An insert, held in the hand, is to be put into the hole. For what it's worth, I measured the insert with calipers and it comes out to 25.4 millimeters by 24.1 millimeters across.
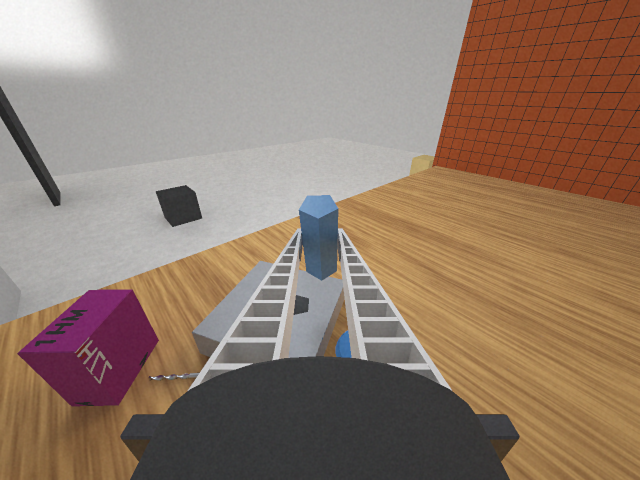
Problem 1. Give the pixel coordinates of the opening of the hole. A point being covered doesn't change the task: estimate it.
(296, 304)

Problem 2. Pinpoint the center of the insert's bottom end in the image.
(321, 267)

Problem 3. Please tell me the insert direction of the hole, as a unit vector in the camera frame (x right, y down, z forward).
[-0.01, 0.86, 0.52]

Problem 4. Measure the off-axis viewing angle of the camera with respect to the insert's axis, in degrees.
38

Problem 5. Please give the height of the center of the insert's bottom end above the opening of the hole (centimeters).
4.28

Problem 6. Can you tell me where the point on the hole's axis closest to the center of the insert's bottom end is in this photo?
(294, 267)

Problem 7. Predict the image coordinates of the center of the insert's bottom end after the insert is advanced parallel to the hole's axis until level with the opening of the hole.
(321, 304)

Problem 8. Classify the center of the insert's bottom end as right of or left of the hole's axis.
right

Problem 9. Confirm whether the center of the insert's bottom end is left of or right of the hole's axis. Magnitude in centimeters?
2.31 cm right

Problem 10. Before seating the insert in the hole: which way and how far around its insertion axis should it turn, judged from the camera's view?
clockwise 19°

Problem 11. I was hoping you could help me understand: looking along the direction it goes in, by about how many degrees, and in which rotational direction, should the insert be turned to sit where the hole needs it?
19° clockwise

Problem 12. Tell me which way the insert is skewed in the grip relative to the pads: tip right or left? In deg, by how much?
2° right

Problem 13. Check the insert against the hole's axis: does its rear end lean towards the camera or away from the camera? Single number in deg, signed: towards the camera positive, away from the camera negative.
14

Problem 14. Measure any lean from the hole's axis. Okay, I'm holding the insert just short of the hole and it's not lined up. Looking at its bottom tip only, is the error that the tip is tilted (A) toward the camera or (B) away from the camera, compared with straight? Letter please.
B

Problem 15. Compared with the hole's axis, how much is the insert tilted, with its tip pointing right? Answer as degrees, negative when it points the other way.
3

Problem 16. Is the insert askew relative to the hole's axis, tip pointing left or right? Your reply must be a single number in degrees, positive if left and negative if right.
-3

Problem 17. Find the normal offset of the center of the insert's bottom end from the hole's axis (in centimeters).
2.31
